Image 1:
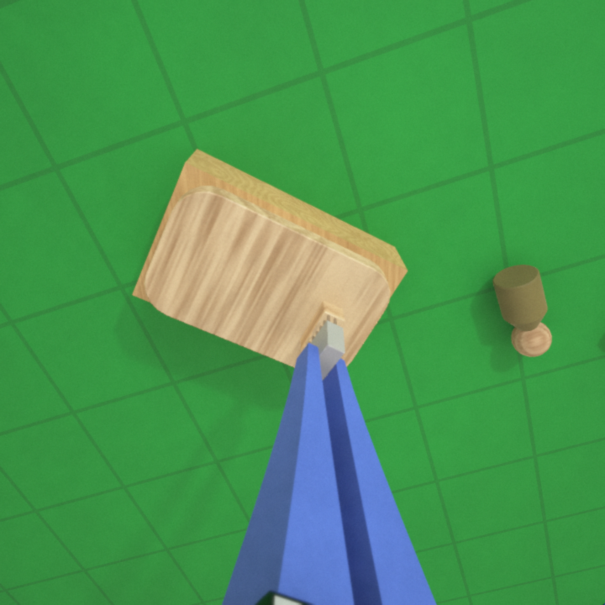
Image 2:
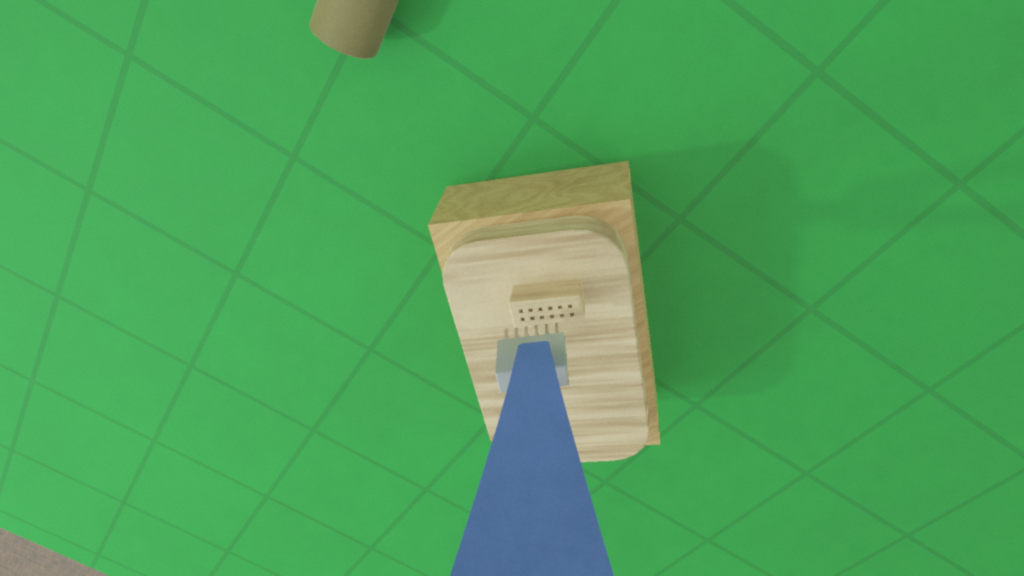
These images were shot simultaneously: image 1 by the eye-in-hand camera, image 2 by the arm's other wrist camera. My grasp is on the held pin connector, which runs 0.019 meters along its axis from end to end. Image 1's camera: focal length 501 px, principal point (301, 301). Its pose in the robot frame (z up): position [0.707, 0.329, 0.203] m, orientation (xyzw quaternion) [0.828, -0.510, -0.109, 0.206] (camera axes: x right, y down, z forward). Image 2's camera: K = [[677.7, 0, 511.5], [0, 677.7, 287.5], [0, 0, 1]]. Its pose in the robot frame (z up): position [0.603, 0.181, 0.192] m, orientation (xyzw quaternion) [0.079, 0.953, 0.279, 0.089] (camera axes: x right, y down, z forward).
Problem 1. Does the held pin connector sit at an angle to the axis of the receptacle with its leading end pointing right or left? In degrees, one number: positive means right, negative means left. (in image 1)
4

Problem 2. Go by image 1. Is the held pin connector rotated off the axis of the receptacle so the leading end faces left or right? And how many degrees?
4° right

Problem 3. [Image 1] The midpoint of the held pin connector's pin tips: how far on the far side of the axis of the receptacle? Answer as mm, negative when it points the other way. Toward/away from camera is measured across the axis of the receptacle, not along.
-4.6

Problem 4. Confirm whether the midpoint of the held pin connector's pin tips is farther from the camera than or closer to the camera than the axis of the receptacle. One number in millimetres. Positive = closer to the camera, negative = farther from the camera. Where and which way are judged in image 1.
4.6

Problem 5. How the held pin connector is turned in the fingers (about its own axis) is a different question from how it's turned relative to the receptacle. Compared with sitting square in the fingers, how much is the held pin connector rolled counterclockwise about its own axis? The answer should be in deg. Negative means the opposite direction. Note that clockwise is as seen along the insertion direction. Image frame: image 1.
1

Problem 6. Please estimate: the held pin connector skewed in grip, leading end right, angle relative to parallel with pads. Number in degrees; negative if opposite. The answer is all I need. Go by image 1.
0

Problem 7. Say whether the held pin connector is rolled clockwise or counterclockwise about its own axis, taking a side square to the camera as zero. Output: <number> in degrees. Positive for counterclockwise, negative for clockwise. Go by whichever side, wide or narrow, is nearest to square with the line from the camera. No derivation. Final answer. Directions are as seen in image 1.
-32

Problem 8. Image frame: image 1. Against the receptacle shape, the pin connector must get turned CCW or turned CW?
CCW

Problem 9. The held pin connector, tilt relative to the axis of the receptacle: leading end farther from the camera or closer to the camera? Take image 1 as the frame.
closer

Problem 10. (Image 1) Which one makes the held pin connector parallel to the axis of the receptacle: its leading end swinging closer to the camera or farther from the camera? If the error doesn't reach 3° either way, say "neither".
farther
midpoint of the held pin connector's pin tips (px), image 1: (322, 330)
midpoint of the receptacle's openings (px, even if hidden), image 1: (322, 336)
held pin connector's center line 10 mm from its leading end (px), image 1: (322, 348)
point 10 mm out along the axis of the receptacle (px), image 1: (324, 352)
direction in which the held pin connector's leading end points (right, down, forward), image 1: [0.02, -0.53, 0.85]
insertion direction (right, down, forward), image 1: [-0.03, -0.45, 0.89]
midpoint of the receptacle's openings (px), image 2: (546, 313)
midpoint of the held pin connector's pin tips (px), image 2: (532, 330)
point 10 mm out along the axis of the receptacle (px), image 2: (542, 337)
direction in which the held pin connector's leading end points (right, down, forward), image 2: [0.02, -0.53, 0.85]
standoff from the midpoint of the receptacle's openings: 3.5 mm
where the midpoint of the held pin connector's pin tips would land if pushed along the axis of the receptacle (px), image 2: (533, 322)
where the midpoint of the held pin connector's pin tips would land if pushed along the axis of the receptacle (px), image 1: (321, 325)
